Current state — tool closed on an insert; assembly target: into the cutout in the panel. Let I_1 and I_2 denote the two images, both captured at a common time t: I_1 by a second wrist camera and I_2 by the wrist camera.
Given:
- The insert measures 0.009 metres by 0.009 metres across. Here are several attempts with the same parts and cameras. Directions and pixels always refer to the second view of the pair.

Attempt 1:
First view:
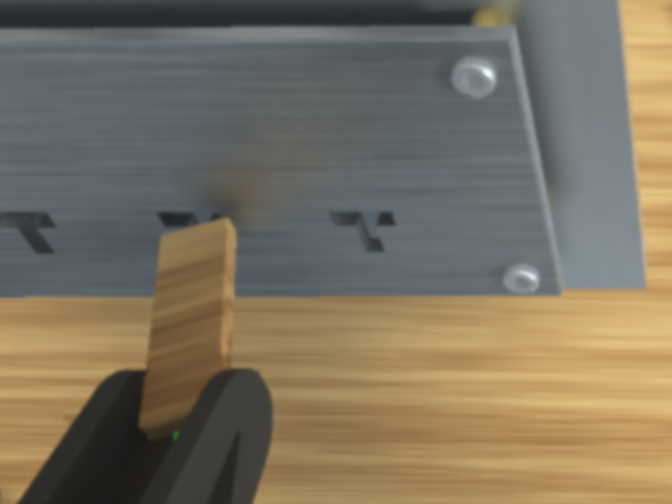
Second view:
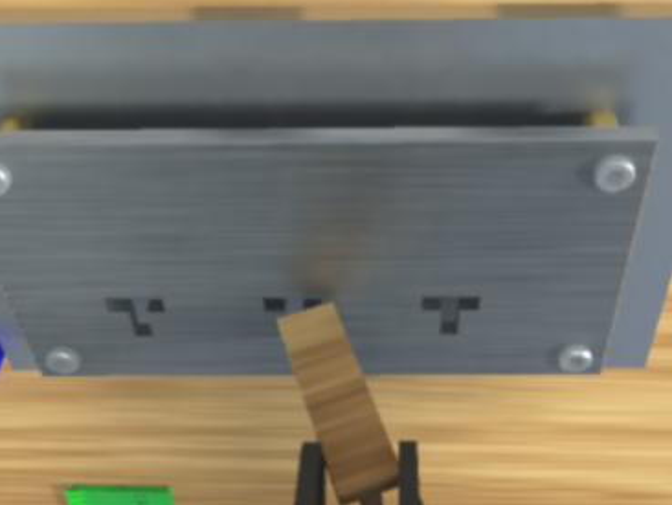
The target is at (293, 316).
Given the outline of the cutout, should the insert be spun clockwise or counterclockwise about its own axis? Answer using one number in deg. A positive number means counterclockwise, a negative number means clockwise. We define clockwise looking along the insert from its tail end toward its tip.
-3.0
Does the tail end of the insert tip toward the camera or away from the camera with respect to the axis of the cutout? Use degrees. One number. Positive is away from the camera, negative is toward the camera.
-2.8
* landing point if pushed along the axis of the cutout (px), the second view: (308, 315)

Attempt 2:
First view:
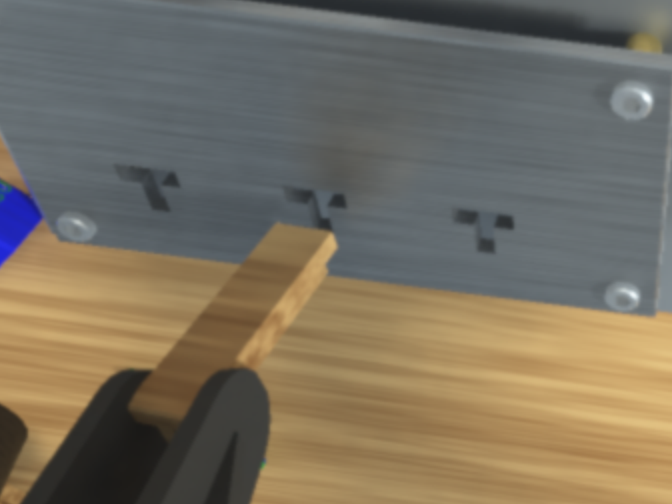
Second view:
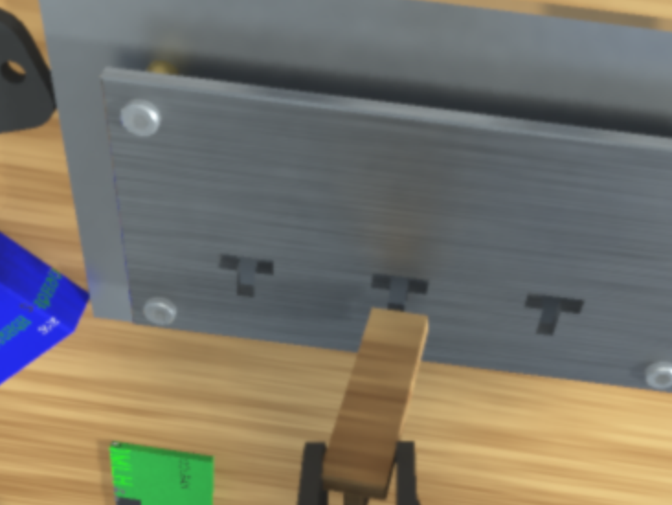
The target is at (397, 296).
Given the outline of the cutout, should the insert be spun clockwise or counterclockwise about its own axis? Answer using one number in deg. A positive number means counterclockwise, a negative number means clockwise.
-6.1
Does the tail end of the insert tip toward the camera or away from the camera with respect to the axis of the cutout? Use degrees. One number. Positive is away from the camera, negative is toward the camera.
-2.0
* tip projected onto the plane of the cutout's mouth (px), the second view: (402, 306)

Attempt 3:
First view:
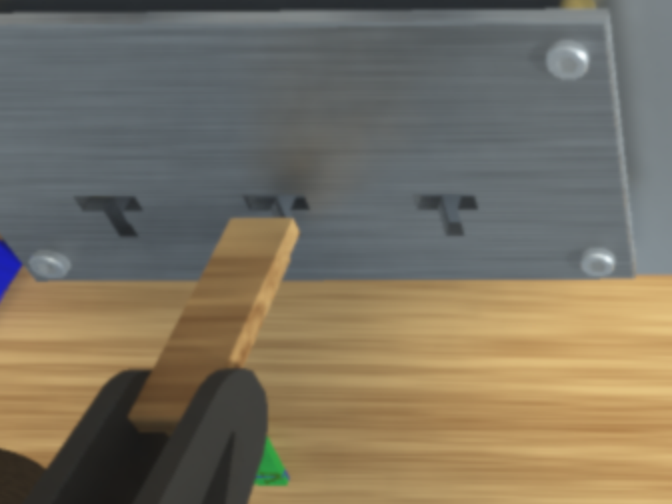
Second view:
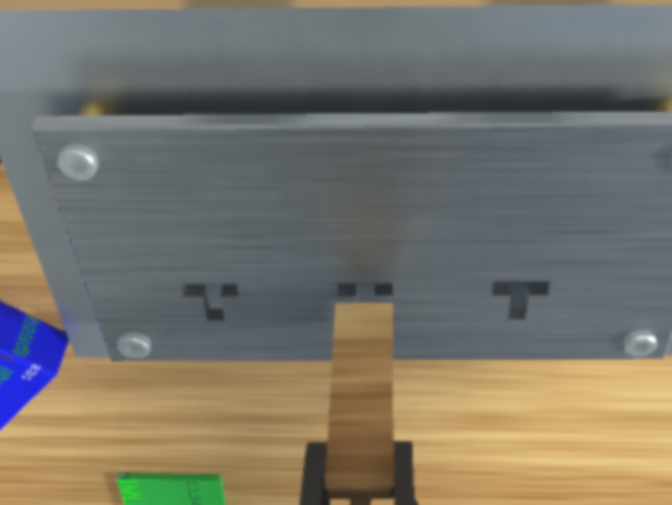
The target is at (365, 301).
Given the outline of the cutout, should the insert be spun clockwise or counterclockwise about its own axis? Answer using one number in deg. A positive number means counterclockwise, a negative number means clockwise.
0.0
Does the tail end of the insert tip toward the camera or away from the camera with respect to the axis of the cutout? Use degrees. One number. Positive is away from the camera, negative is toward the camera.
0.0
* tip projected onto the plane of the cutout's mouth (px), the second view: (365, 301)

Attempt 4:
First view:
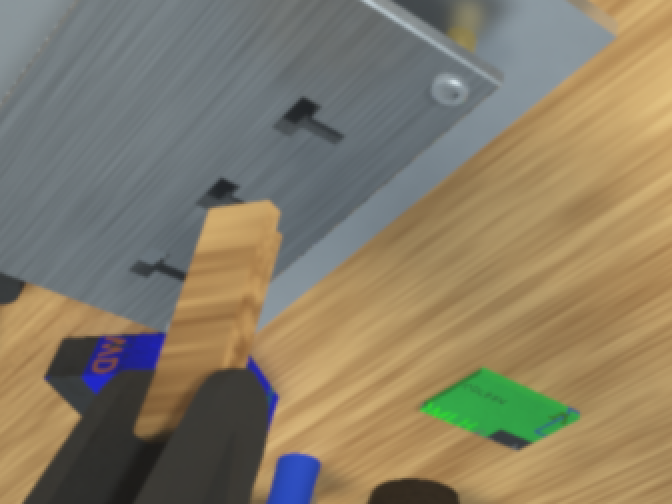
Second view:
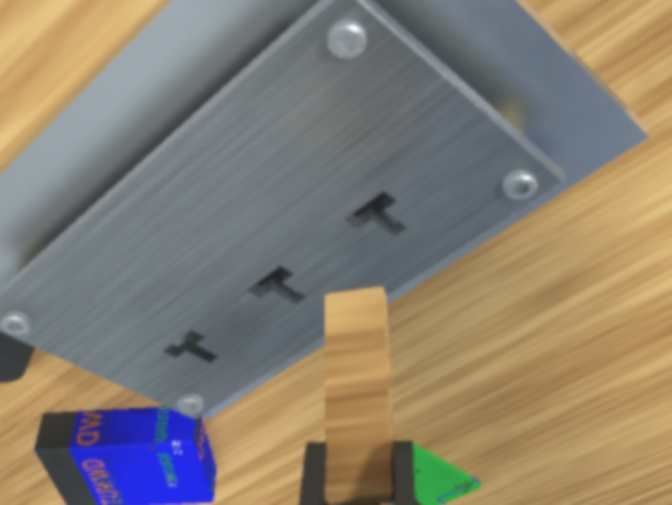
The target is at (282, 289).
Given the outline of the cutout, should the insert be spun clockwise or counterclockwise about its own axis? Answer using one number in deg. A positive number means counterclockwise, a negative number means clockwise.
32.6
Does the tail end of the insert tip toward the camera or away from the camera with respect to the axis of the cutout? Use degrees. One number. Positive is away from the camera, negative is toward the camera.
6.7
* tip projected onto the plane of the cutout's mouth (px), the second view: (356, 226)

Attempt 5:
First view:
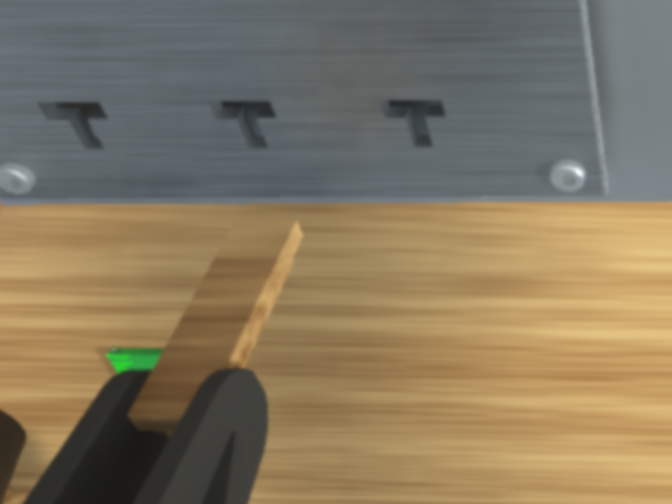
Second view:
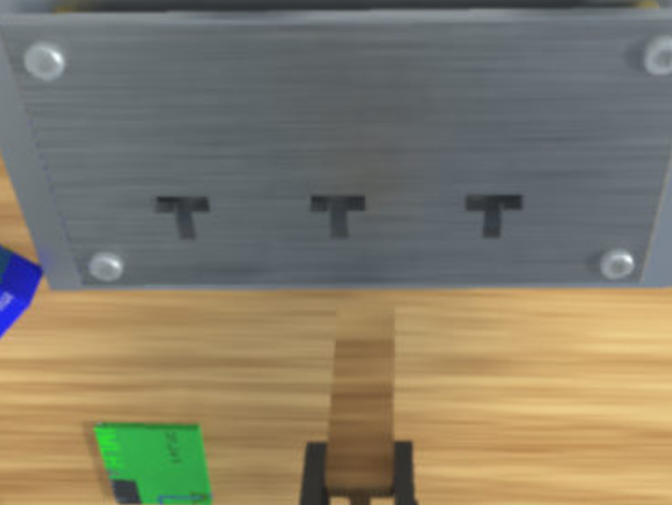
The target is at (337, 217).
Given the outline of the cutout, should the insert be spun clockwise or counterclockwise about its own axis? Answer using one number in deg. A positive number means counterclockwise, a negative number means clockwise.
0.0
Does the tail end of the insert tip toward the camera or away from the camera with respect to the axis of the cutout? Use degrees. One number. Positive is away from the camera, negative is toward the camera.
0.0
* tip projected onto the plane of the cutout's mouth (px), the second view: (368, 270)
